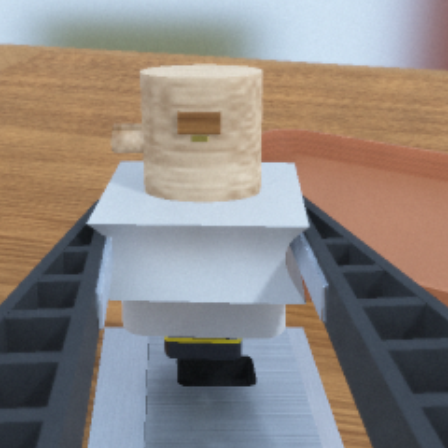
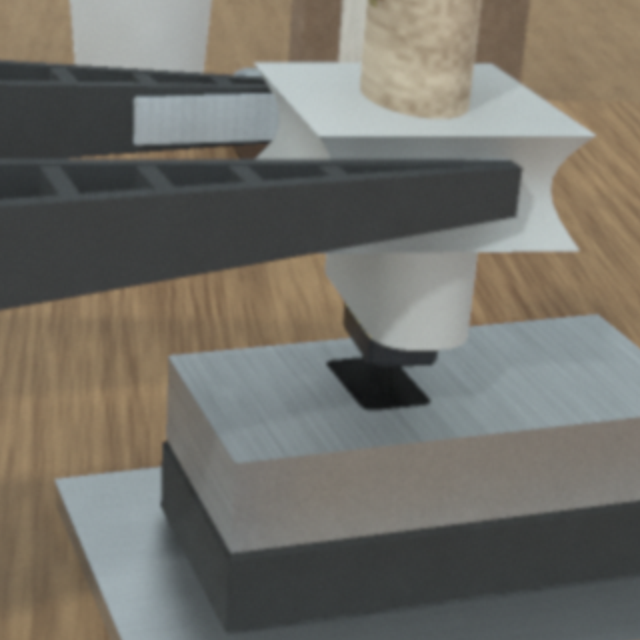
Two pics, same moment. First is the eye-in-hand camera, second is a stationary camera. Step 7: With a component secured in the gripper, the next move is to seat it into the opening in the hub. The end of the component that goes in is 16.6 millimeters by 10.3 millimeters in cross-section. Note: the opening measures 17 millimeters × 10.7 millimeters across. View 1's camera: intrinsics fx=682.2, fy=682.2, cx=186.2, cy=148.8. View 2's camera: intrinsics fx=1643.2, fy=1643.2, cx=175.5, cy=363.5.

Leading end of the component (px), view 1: (204, 346)
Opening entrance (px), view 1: (216, 370)
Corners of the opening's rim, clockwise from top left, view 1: (176, 355), (251, 355), (258, 386), (177, 386)
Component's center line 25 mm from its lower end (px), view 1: (202, 242)
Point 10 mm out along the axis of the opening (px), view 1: (217, 330)
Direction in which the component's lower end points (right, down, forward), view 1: [0.02, 0.96, 0.29]
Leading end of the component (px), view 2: (388, 345)
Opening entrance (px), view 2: (377, 381)
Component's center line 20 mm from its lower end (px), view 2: (401, 213)
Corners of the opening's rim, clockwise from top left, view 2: (322, 360), (389, 353), (435, 404), (364, 412)
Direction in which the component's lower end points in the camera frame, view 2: [-0.04, 0.92, 0.39]
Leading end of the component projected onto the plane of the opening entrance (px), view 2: (385, 372)
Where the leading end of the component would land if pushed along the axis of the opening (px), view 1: (203, 363)

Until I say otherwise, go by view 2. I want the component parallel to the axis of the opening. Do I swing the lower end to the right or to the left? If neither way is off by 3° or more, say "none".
none

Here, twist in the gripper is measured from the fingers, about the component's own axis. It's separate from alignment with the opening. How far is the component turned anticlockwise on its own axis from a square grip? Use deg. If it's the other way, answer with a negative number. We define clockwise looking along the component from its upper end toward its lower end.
-6

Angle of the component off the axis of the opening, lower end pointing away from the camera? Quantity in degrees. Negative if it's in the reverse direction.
-3

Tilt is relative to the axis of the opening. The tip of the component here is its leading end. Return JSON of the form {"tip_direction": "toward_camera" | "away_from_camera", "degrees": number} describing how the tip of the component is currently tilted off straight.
{"tip_direction": "toward_camera", "degrees": 3}

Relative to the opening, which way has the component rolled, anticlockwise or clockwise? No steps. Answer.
Clockwise

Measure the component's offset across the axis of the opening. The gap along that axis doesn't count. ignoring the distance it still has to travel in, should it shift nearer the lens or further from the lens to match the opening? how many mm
nearer the lens, 3.3 mm
